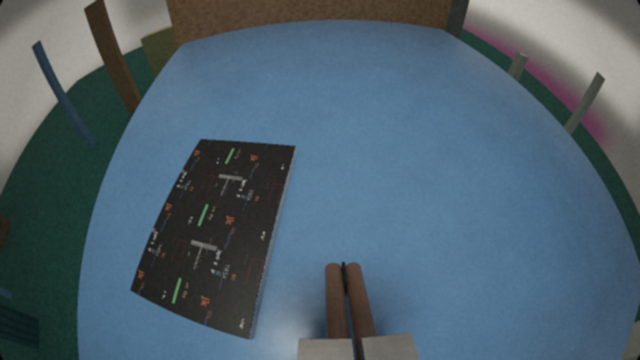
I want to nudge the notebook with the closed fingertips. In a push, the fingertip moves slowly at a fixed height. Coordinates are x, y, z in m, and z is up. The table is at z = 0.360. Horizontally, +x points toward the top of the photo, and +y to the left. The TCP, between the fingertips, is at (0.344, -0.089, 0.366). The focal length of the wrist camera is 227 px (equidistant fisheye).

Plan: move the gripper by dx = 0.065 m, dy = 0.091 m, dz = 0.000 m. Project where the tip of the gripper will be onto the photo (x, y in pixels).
(222, 180)

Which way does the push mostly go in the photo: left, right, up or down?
left

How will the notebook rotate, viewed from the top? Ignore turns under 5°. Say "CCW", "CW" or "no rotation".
CCW
